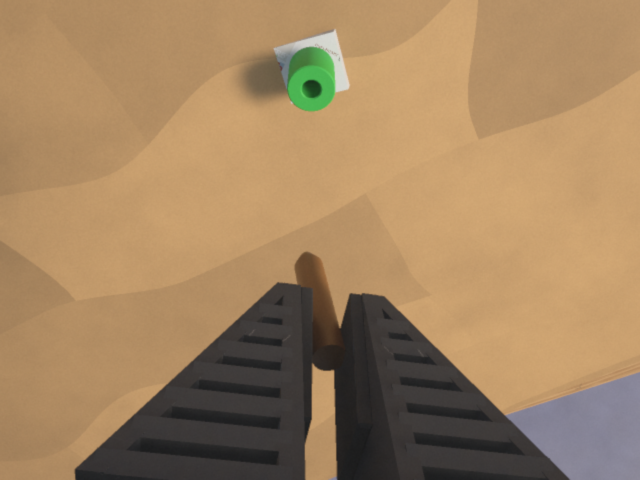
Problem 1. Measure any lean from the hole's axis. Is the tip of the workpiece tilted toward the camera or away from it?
away
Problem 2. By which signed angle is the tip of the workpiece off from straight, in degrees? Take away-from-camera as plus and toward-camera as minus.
+4.6°
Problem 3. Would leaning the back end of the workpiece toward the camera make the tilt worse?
Yes
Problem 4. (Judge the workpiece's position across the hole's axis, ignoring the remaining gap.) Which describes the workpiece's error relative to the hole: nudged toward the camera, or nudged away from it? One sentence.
It's nudged away from the camera.
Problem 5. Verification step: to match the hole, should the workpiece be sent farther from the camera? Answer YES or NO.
NO
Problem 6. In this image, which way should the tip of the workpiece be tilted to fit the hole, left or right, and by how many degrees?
Right, 7.9 degrees
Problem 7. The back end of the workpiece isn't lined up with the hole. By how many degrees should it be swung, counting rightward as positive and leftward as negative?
-7.9°
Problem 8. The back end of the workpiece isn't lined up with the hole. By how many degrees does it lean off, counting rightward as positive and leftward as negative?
+7.9°
